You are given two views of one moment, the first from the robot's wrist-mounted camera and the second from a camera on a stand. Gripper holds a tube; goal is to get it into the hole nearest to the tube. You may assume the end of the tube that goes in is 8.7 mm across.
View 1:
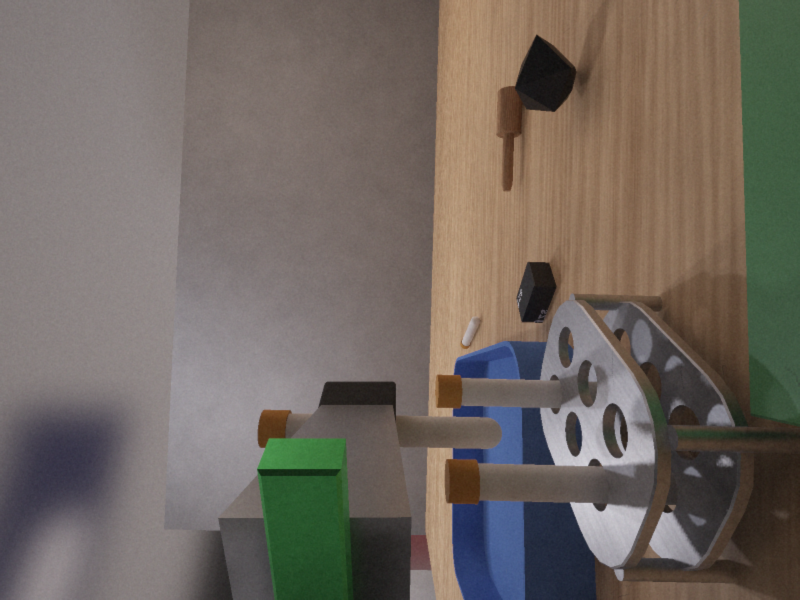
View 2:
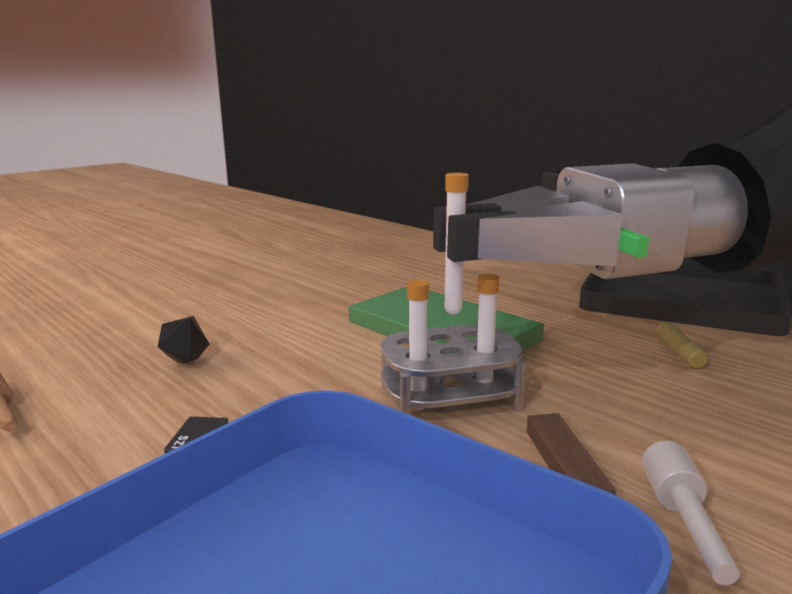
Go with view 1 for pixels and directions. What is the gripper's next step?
It's lined up and straight, so slide it straight in.
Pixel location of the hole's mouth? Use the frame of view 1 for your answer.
[573, 433]
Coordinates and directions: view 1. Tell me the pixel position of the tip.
[501, 433]
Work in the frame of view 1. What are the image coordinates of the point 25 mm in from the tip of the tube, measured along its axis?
[414, 431]
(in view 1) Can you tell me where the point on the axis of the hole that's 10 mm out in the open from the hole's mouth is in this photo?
[538, 433]
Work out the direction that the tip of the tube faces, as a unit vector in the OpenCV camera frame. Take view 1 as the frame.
[1.00, 0.03, 0.03]
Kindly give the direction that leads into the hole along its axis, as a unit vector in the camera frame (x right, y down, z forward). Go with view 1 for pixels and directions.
[1.00, 0.03, 0.02]
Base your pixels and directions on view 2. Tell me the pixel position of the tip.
[453, 314]
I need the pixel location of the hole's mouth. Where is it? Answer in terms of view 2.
[452, 351]
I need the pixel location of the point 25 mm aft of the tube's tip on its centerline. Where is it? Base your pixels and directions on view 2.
[454, 265]
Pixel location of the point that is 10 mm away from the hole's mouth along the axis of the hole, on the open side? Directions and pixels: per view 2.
[452, 333]
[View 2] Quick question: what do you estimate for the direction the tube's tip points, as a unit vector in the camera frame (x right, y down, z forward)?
[0.00, 0.95, 0.32]
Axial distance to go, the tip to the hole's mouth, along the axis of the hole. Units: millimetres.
21 mm
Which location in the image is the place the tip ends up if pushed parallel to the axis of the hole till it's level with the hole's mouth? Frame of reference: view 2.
[452, 352]
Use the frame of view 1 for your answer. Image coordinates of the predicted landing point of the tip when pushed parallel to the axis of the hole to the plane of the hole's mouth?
[572, 435]
